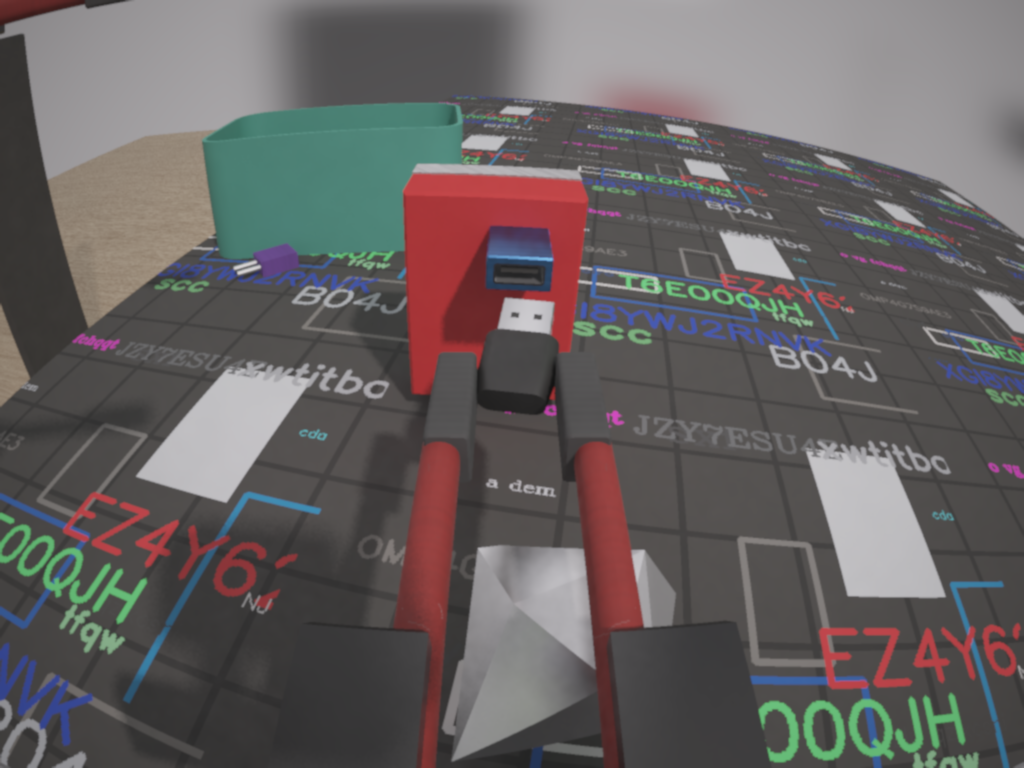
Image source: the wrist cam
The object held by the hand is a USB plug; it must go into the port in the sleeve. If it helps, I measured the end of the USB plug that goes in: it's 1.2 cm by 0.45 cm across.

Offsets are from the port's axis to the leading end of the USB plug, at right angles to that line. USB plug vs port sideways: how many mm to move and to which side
2.3 mm, left
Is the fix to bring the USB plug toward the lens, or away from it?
Toward the lens, 2.3 mm.
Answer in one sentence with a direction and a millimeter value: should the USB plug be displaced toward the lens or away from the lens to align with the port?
It should be displaced 2.3 mm toward the lens.
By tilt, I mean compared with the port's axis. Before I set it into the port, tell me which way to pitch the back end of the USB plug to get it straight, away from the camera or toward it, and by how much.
Toward the camera by 14.3°
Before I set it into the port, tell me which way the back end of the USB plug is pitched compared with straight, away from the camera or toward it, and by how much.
Away from the camera by 14.3°
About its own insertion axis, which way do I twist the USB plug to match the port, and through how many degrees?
Clockwise, through 3.0 degrees.
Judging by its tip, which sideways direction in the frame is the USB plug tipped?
Right
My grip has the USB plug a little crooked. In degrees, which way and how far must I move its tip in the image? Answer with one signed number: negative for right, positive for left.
9.3°
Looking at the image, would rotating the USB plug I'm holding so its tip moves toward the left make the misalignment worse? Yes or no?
No
